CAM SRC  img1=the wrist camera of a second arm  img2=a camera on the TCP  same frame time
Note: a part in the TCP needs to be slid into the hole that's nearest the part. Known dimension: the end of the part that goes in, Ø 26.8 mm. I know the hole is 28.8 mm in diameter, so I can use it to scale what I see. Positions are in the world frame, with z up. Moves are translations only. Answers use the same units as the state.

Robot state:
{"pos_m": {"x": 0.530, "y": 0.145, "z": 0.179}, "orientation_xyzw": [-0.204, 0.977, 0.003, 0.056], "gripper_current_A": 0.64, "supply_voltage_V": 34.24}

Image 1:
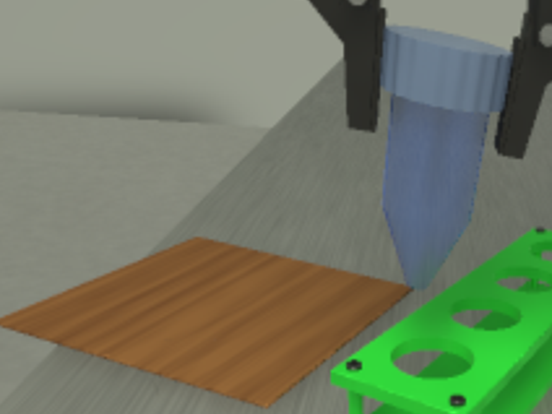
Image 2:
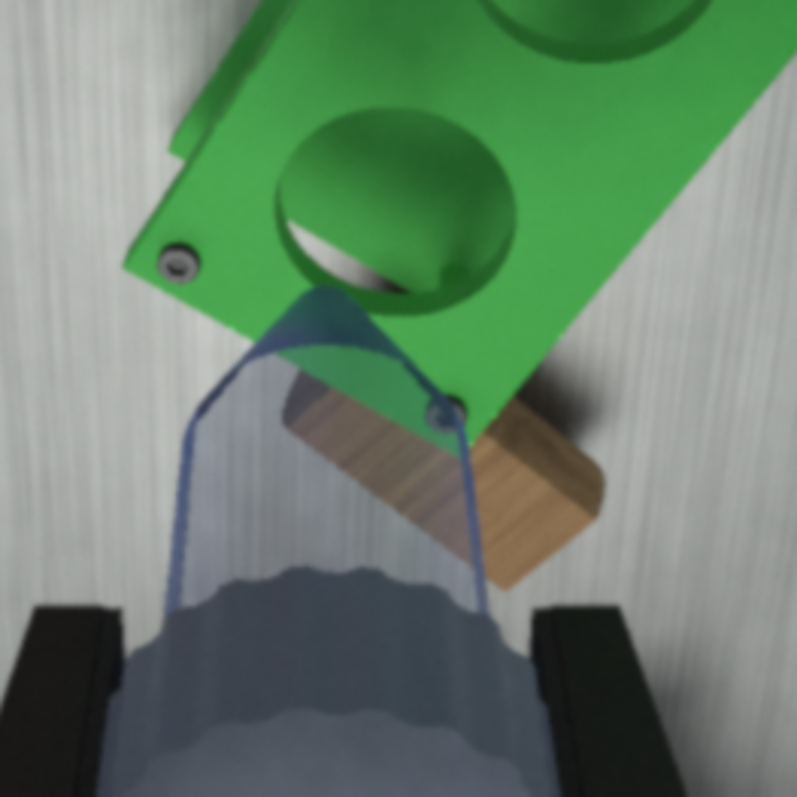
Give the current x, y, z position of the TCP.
{"x": 0.530, "y": 0.145, "z": 0.179}
